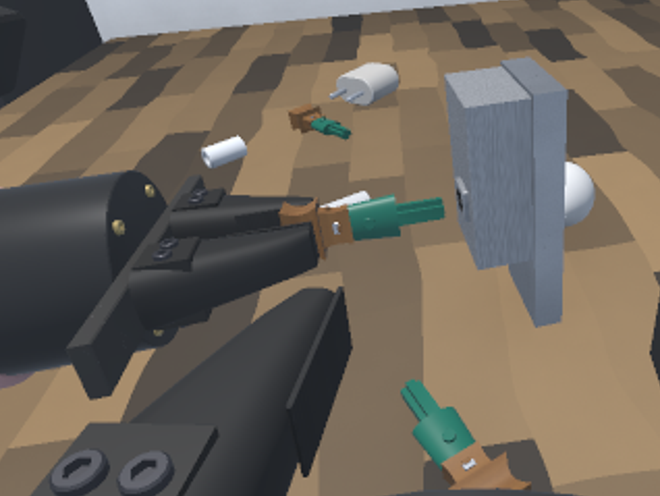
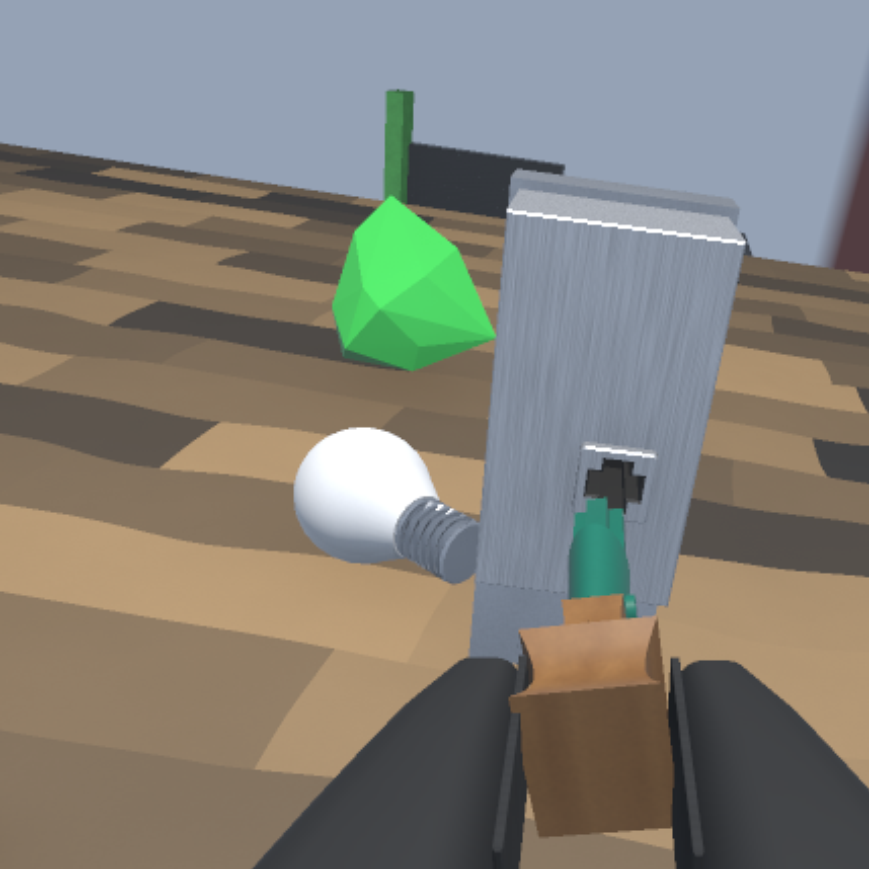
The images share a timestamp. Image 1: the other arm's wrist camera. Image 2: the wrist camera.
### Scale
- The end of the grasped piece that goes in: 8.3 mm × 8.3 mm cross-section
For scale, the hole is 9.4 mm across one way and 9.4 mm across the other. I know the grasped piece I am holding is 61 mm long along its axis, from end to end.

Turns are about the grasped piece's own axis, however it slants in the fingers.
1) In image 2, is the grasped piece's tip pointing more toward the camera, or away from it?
away
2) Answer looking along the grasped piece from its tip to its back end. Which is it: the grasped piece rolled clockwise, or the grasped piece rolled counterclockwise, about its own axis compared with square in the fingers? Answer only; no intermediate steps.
clockwise
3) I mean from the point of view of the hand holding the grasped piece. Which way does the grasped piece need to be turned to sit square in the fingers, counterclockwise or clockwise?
clockwise
